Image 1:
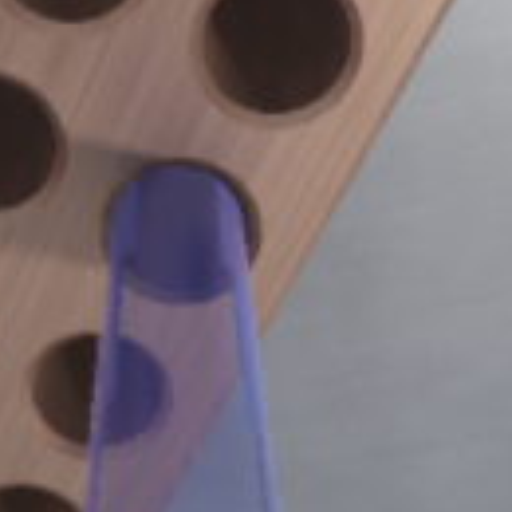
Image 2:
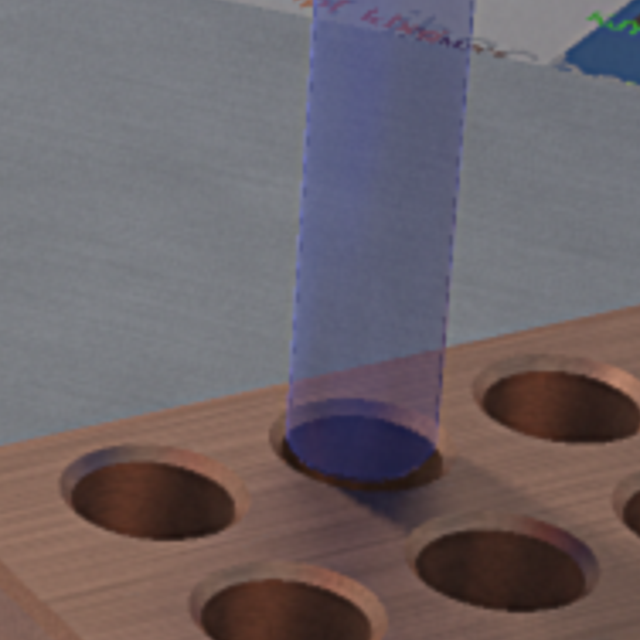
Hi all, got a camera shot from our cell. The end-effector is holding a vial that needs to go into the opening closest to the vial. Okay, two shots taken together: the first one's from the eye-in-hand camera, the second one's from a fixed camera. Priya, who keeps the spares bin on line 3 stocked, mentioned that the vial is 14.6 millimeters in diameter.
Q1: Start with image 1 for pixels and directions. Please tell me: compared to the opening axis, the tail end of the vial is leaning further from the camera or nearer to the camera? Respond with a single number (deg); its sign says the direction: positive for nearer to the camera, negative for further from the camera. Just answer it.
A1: 5.5

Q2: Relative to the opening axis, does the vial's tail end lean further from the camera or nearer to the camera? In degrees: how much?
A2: nearer, 5.5°

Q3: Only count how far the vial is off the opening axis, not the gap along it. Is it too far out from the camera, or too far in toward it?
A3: Too far in toward the camera, 1.3 mm.

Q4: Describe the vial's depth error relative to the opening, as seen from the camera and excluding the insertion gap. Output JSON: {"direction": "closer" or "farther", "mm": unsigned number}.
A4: {"direction": "closer", "mm": 1.3}

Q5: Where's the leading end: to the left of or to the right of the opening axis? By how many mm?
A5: left, 0.4 mm
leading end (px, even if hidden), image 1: (177, 226)
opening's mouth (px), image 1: (180, 233)
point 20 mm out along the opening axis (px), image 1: (181, 318)
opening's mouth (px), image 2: (363, 444)
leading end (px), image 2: (360, 443)
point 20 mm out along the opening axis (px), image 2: (387, 264)
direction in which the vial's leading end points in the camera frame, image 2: [0.04, 0.80, 0.60]
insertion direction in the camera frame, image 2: [-0.02, 0.84, 0.54]
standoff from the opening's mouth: 0.8 mm
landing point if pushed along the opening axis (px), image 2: (359, 450)
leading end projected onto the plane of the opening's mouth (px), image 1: (177, 223)

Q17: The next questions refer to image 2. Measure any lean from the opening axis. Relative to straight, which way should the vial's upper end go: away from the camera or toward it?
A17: Its upper end should go away from the camera.

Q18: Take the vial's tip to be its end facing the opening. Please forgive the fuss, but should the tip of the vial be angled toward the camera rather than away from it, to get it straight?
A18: Yes
